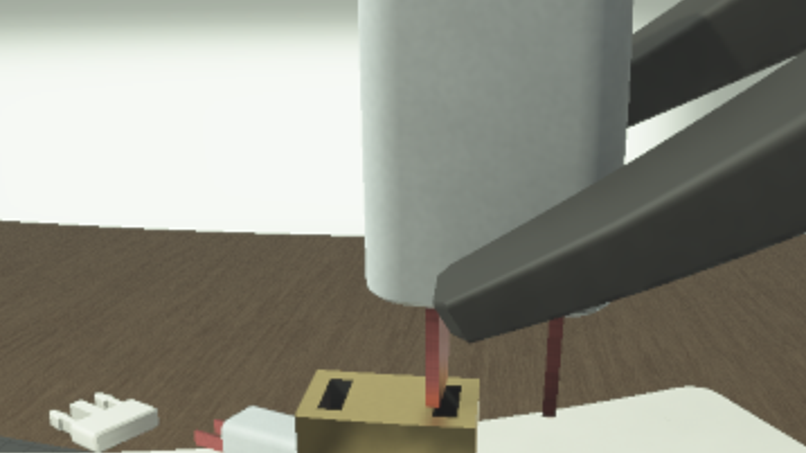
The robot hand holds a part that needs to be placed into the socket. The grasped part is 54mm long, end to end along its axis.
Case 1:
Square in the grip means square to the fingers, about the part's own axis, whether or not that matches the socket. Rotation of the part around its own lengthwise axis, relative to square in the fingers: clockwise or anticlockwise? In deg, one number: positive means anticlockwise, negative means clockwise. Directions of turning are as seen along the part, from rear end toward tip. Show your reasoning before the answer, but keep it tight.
Across its tip, its midline runs from (430,393) to (556,403)
Square in the fingers, that would run from (429,396) to (556,400)
So it's rolled about 5° clockwise
=> -5
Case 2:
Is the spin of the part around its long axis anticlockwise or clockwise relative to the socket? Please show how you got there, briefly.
Across its tip, its midline runs from (430,393) to (556,403)
Matched to the socket, that would run from (429,396) to (556,400)
So it's rolled about 5° clockwise
=> clockwise
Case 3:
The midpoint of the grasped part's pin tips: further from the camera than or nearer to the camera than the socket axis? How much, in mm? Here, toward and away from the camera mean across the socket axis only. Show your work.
Tip at (493,399), socket at (391,397)
Gap along the axis ≈ 0.5 mm
Pushed straight in, it lands at (493,402)
Its miss has a component of 3.5 px nearer to the camera
Scale that way ≈ 4.23 px/mm
Offset = 3.5 / 4.23 = 0.8 mm
=> 0.8 mm nearer
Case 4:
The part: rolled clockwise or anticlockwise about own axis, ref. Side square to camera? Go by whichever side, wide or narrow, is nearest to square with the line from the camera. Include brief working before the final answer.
Across its tip, its midline runs from (430,393) to (556,403)
Square to the camera, that would run from (429,396) to (556,400)
So it's rolled about 5° clockwise
=> clockwise
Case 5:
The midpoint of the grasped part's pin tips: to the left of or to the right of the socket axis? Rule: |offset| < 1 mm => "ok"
right
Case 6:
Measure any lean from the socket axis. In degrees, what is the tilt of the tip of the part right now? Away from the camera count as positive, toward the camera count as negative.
+6°
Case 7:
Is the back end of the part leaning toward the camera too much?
Yes
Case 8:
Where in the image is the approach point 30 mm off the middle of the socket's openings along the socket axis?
(390,136)
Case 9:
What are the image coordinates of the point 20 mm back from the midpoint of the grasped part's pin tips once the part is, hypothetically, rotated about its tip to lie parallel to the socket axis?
(500,229)
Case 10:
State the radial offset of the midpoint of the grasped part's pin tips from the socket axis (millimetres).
11.5
